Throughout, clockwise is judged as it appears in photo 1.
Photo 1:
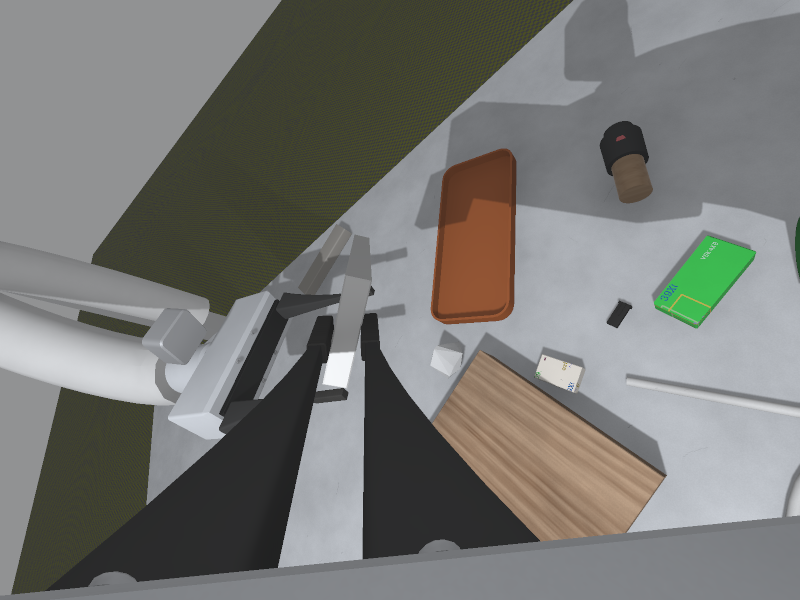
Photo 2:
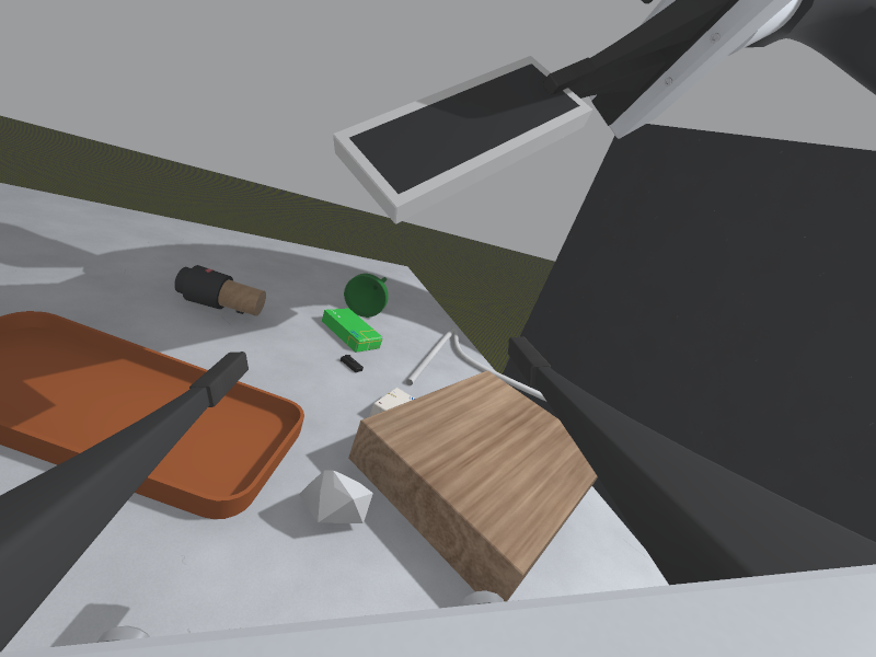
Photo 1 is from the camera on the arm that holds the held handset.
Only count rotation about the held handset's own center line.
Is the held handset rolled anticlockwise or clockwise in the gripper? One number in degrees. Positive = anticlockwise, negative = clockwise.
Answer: -15.2
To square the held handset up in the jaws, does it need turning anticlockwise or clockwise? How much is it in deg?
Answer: 15.2° anticlockwise
